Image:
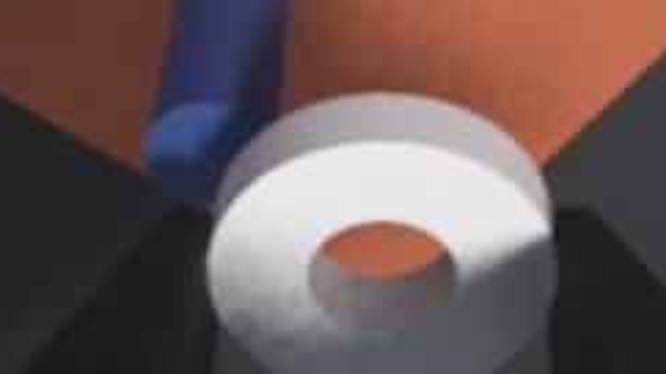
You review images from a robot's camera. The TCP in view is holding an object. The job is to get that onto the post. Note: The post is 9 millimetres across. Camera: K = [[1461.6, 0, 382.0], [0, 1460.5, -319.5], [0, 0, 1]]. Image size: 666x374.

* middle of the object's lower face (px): x=382, y=221
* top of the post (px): x=209, y=154
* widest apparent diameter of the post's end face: 133 px
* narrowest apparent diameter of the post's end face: 101 px
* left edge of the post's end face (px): x=143, y=150
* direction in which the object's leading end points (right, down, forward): [0.00, -0.42, 0.91]
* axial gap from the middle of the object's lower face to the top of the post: 5.0 mm
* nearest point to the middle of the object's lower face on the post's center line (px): x=201, y=211
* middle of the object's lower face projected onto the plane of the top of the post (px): x=382, y=165
